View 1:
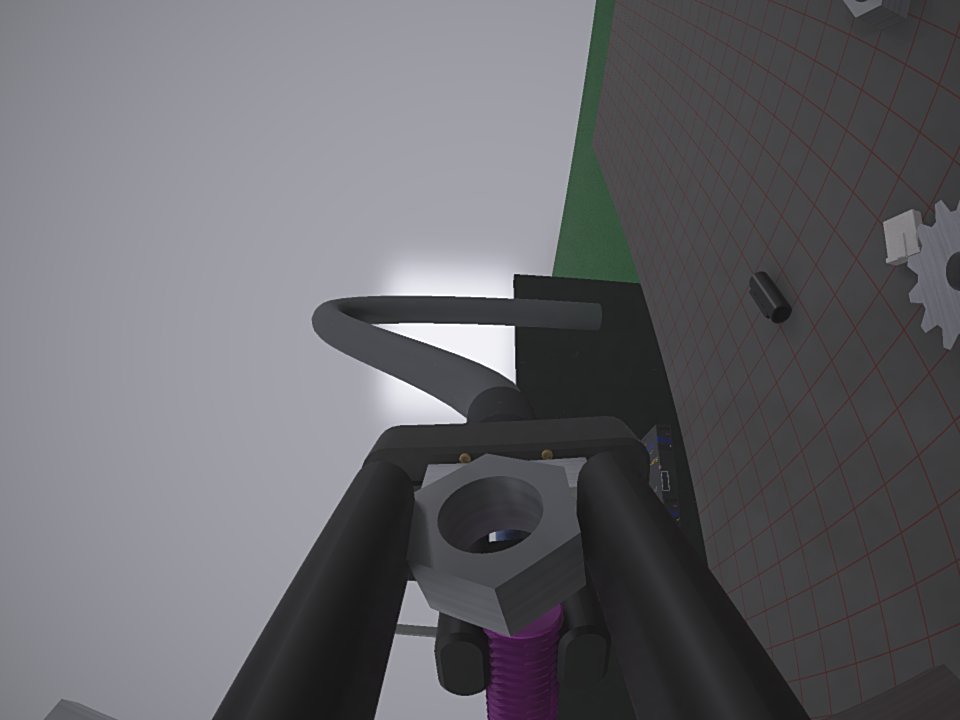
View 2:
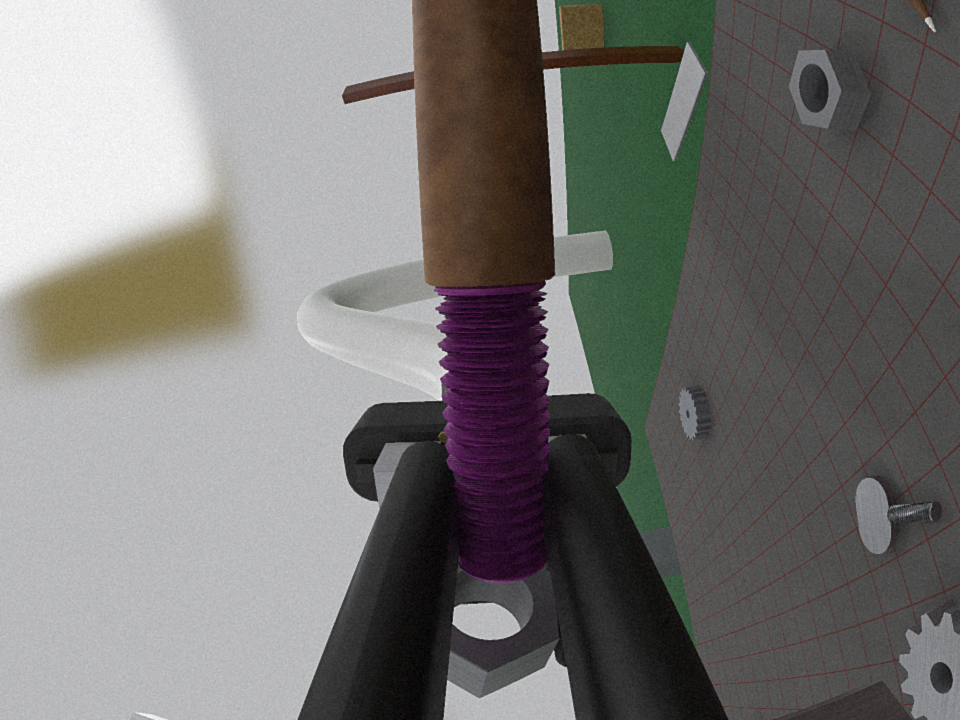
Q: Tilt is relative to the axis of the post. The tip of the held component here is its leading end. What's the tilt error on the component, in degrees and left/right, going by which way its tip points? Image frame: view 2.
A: 9° right
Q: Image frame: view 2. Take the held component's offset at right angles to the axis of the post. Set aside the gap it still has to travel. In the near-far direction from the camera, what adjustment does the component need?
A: Move it nearer the camera.
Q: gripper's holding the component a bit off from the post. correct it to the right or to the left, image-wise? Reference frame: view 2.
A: to the right
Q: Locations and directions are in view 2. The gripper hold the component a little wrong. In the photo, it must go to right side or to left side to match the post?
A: Right side
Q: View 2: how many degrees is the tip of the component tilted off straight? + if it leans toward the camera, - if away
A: +17°
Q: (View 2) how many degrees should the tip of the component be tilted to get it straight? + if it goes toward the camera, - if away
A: -17°
